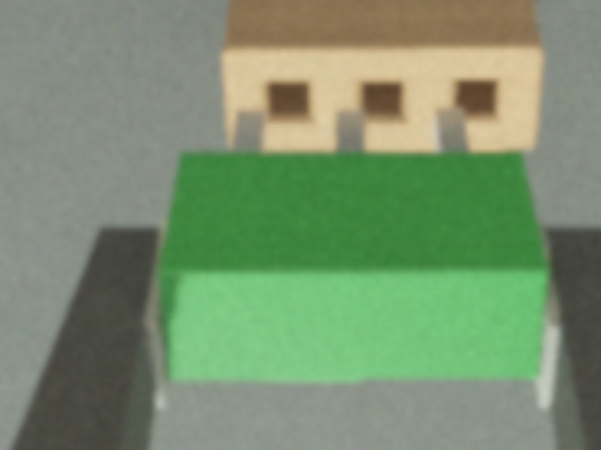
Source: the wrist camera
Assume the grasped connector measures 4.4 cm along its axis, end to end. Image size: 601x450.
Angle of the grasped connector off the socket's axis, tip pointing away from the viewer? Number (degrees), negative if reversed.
7.7
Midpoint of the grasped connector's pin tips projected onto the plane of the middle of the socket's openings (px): (350,84)
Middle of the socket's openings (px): (382,100)
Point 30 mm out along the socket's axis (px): (386,251)
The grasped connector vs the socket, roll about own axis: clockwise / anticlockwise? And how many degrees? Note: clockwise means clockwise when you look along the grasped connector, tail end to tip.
0.4° clockwise
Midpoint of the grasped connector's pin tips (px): (350,121)
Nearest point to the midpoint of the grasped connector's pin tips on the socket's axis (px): (383,138)
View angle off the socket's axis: 34.1°
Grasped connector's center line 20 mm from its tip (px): (351,204)
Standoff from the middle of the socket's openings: 0.0083 m
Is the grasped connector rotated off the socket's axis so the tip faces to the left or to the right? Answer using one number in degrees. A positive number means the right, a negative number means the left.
-0.7
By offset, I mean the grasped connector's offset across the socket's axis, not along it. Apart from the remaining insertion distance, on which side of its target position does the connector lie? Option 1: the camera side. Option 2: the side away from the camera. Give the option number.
1
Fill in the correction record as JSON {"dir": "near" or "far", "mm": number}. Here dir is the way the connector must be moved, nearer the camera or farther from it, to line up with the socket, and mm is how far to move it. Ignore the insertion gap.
{"dir": "far", "mm": 2.6}
